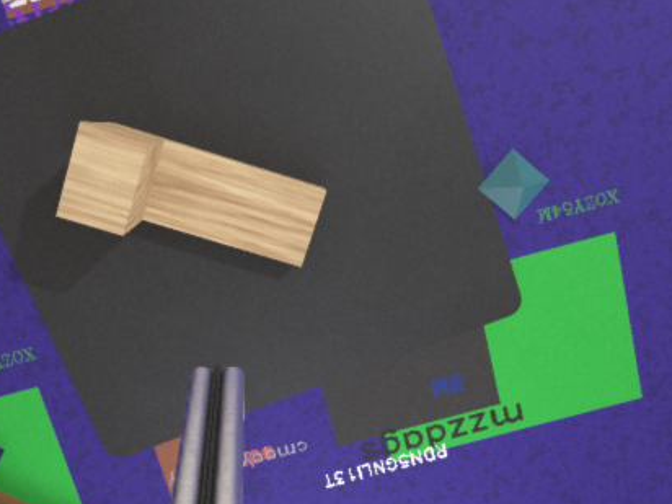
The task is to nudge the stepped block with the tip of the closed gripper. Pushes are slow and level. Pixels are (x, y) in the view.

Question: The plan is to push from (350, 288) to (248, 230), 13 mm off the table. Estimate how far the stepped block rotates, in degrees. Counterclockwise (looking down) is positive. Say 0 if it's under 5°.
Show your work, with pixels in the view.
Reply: In the view, it goes mostly left.
The center of mass is at (170, 187).
The push's line passes through the center of mass.
Pushing left, through the center of mass, slides it with almost no turn.
Answer: 0
